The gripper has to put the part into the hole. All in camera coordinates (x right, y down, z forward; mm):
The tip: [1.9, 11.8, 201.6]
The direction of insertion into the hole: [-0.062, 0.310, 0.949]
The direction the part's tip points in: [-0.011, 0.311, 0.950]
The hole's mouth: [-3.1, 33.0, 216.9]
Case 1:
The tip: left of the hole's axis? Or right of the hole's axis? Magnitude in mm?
Right, 3.6 mm

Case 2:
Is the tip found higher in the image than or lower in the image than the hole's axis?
Higher

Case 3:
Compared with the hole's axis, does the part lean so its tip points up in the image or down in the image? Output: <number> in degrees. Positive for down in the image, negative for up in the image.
0

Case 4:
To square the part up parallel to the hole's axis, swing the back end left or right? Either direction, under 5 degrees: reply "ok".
ok
